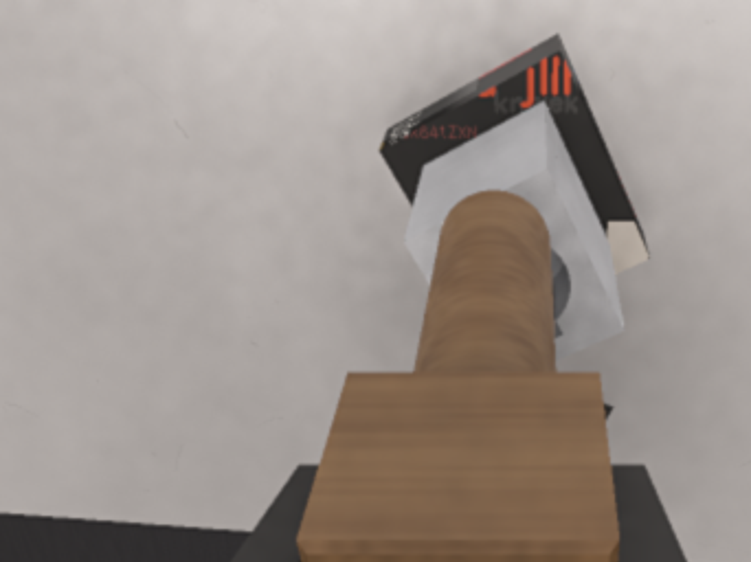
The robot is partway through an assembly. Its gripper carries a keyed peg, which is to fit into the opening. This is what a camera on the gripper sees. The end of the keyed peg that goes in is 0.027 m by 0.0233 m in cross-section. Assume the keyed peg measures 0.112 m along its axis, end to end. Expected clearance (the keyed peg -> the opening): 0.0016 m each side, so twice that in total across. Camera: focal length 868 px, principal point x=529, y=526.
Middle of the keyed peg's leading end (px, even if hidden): x=495, y=244
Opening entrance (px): x=518, y=287
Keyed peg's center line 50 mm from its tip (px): x=486, y=367
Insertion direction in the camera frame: [0.00, -0.66, 0.75]
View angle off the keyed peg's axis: 23°
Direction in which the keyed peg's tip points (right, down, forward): [0.00, -0.66, 0.75]
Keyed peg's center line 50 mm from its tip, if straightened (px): x=486, y=367
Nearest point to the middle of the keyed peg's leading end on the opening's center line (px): x=516, y=342
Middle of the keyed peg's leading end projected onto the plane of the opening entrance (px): x=498, y=195

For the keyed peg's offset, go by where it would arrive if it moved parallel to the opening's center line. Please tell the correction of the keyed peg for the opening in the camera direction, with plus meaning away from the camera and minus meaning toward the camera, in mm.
+22.7 mm

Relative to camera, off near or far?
Near

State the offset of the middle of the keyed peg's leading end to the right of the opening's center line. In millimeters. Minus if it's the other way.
-5.7

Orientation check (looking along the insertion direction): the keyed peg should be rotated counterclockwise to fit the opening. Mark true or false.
True
